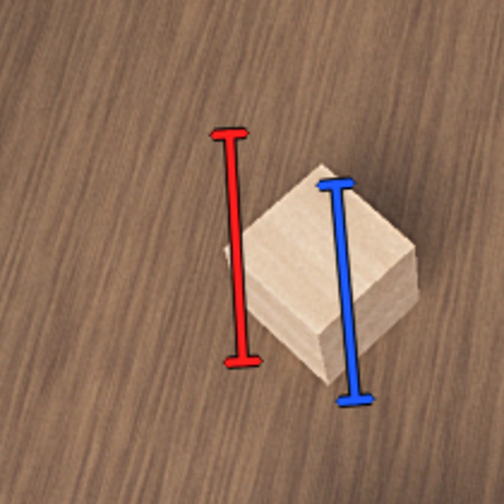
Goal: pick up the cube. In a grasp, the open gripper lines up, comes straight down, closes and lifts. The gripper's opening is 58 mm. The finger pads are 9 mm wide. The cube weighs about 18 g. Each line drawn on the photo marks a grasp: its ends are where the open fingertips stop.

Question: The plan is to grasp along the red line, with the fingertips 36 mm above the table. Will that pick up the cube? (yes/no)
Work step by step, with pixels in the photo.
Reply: Open fingertips: (229, 134) and (242, 361)
Way in: clear.
Between the pads: nothing. They close 5 mm short of it.
Answer: no
